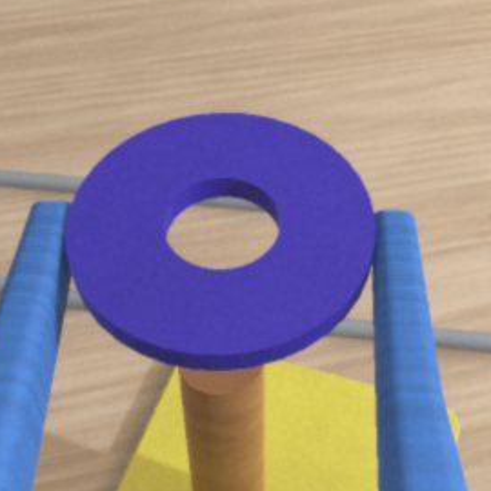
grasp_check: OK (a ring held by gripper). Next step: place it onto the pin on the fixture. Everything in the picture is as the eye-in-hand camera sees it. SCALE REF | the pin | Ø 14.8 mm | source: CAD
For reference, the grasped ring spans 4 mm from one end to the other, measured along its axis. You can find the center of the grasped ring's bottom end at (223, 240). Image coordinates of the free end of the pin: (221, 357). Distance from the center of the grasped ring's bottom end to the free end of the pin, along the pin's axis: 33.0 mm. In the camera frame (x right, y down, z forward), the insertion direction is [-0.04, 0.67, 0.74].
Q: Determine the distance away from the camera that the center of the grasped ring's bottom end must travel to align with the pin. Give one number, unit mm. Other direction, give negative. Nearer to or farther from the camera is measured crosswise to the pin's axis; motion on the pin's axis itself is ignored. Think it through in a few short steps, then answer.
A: Leading end at (223, 240), pin at (221, 357)
Gap along the axis ≈ 33.0 mm
Pushed straight on, it lands at (229, 371)
Its miss has a component of 15.0 px nearer to the camera
Scale that way ≈ 4.96 px/mm
Offset = 15.0 / 4.96 = 3.0 mm
Answer: 3.0
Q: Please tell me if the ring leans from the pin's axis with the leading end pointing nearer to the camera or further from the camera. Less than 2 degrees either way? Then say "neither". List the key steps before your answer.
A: If it were straight, the ring would be seen about 42° from end-on
It's seen about 38° from end-on
Its upper end leans 42 - 38 = 4° nearer to the camera, so its leading end points further from the camera
Answer: further
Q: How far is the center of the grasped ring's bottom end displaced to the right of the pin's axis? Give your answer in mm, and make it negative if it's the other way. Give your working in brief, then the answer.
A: Leading end at (223, 240), pin at (221, 357)
Gap along the axis ≈ 33.0 mm
Pushed straight on, it lands at (229, 371)
Its miss has a component of 7.5 px to the right
Scale that way ≈ 5.99 px/mm
Offset = 7.5 / 5.99 = 1.3 mm
Answer: 1.3
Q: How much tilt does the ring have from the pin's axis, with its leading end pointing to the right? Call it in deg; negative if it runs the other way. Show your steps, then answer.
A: Leading end at (223, 240)
10 mm back along its center line: (220, 195)
If it were straight, that would be at (221, 191)
The difference has a component of 0.9 px to the left
At about 7.5 px/mm, that's 0.9 / 7.5 = 0.1 mm
Its upper end leans asin(0.1 / 10) = 1° that way, so its leading end points to the right
Answer: 1
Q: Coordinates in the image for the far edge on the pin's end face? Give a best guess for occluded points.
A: (219, 322)
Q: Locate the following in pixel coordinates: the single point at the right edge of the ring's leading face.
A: (371, 231)
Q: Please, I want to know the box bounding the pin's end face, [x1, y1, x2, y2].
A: [177, 322, 264, 394]
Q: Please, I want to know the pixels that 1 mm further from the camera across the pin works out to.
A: 4.9
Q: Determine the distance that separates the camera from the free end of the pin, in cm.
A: 16.7 cm
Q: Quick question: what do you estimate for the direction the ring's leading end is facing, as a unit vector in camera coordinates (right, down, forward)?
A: [-0.03, 0.62, 0.79]
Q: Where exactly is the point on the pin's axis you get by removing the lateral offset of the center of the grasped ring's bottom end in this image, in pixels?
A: (213, 225)
